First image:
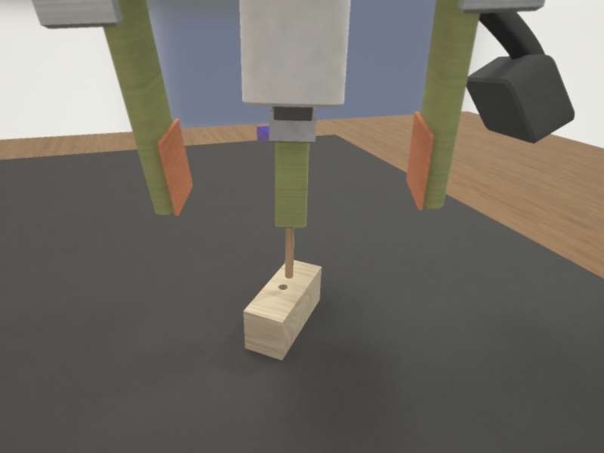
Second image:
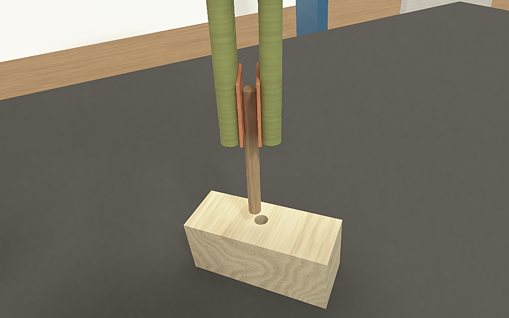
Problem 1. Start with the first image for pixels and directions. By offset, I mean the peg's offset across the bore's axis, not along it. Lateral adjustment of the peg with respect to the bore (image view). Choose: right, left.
Left
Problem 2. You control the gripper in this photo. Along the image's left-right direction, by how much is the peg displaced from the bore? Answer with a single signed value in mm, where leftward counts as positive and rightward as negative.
-3.8 mm
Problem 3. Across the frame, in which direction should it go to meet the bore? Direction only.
left
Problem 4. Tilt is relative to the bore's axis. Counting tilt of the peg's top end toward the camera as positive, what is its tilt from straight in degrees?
-4°
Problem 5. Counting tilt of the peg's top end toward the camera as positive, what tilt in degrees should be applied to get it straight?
4°
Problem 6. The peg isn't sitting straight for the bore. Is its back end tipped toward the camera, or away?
Away
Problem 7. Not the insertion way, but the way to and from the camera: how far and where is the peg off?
1.8 mm too close to the camera
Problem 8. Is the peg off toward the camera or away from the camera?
toward the camera
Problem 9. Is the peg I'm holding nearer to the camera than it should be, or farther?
It's nearer than it should be.
